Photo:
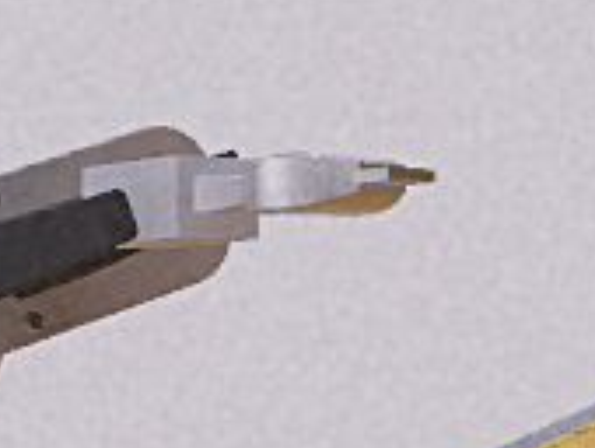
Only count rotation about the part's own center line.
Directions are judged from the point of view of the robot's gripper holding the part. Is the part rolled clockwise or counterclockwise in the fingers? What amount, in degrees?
Counterclockwise, 17°

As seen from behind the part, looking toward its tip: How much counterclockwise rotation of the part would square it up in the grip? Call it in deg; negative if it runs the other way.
-17

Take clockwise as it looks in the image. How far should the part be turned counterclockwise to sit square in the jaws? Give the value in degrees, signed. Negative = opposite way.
17
